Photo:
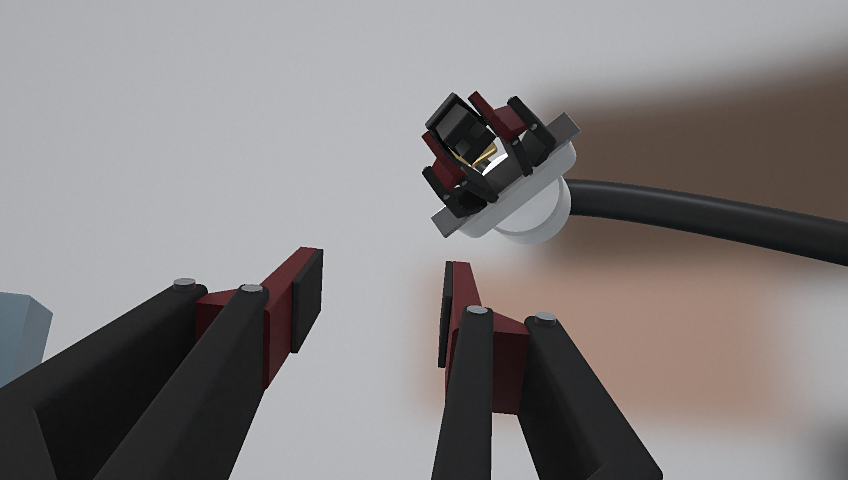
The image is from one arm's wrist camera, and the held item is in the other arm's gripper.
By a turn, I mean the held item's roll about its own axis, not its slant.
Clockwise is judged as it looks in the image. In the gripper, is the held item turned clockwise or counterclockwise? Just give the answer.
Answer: Counterclockwise
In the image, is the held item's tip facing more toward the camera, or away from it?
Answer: Toward
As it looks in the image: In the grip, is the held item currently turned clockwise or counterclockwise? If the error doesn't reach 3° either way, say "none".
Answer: Counterclockwise
